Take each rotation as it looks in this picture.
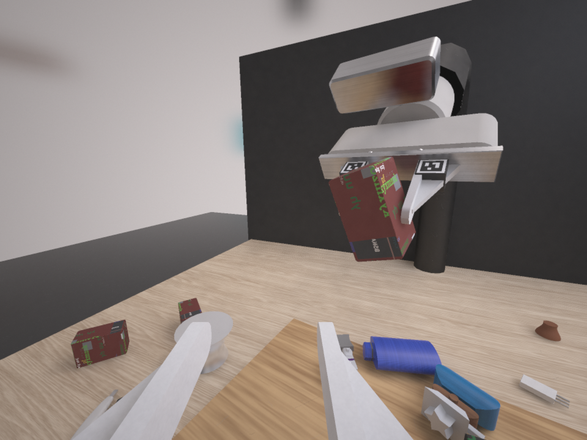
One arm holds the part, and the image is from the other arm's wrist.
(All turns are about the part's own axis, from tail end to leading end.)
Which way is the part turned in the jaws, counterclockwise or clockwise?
counterclockwise
